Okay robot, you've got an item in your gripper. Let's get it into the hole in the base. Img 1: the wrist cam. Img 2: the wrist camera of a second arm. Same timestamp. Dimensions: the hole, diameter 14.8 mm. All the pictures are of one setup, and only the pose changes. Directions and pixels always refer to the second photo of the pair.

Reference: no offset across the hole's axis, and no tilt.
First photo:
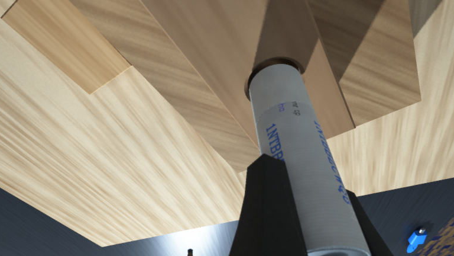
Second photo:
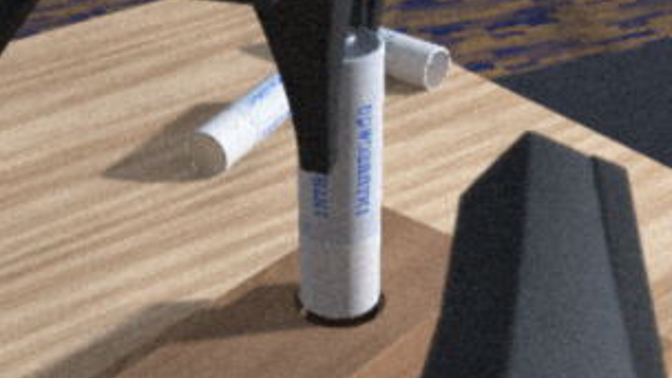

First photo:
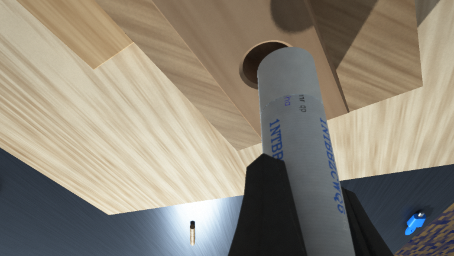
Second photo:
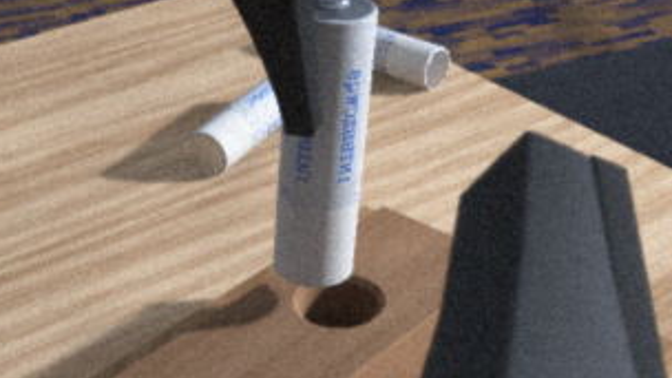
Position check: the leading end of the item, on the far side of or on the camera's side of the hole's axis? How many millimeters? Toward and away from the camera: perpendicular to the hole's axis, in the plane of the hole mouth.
2 mm to the far side

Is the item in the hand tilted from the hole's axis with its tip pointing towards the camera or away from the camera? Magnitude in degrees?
1° towards

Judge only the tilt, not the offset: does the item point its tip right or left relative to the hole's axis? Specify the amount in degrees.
4° left

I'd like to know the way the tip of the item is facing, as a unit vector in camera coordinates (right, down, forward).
[-0.07, 0.86, 0.51]
